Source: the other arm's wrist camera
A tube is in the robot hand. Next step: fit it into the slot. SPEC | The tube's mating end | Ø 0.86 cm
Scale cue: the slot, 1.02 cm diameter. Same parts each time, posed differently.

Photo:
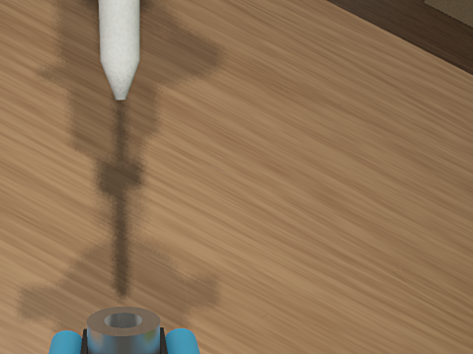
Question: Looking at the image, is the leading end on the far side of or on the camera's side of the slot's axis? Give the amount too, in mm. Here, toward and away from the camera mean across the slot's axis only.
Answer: 0 mm
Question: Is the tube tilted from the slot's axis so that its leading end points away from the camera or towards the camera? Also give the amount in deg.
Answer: 0°
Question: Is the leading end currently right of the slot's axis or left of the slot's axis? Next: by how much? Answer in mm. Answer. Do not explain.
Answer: 0 mm
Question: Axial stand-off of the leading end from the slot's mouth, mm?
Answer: 54 mm

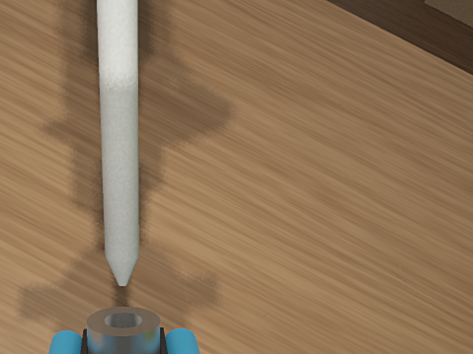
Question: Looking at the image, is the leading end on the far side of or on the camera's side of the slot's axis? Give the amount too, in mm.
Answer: 0 mm
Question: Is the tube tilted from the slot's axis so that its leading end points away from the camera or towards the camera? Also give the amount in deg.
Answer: 0°
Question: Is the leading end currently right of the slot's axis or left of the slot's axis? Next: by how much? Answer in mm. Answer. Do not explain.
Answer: 0 mm
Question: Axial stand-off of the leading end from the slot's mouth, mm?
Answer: 10 mm

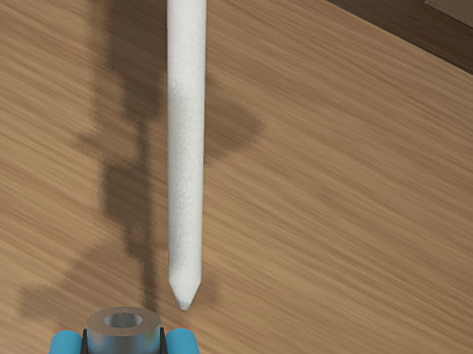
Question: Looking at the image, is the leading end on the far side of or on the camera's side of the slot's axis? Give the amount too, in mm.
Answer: Far side, 2 mm
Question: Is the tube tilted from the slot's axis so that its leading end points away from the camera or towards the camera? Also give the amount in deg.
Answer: Towards, 4°
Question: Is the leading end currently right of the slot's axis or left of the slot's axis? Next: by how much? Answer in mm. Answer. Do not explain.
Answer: Right, 16 mm
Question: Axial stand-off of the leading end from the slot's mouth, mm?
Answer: 3 mm

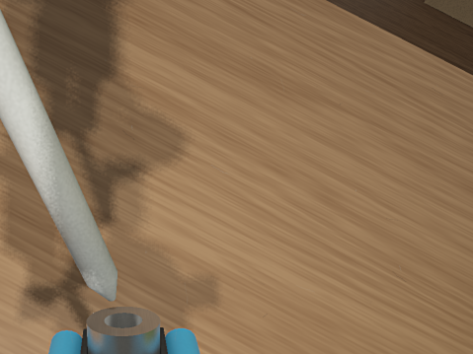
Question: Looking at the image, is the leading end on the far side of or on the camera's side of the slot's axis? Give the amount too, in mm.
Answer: Far side, 2 mm
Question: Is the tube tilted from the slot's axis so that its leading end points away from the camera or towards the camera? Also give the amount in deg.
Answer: Away, 21°
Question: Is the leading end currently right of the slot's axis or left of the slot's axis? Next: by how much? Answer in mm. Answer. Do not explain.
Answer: Left, 3 mm
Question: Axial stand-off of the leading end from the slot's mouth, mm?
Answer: 5 mm

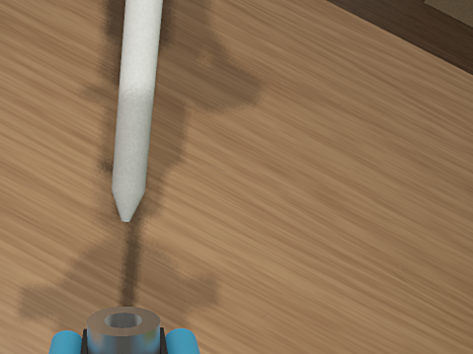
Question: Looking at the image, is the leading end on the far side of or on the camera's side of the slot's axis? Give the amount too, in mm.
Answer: Far side, 6 mm
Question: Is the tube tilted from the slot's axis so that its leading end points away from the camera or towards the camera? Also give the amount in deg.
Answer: Towards, 5°
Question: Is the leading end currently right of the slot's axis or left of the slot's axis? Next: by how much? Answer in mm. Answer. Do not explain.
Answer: Right, 1 mm
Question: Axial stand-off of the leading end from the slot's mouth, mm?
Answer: 25 mm

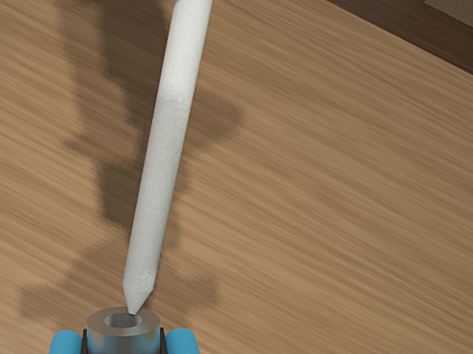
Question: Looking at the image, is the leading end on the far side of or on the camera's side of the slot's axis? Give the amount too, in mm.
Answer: Far side, 4 mm
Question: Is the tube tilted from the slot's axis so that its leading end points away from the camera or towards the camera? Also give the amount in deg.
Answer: Towards, 5°
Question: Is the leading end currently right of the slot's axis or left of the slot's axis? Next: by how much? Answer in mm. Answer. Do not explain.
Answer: Right, 2 mm
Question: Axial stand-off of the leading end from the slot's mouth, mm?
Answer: 0 mm
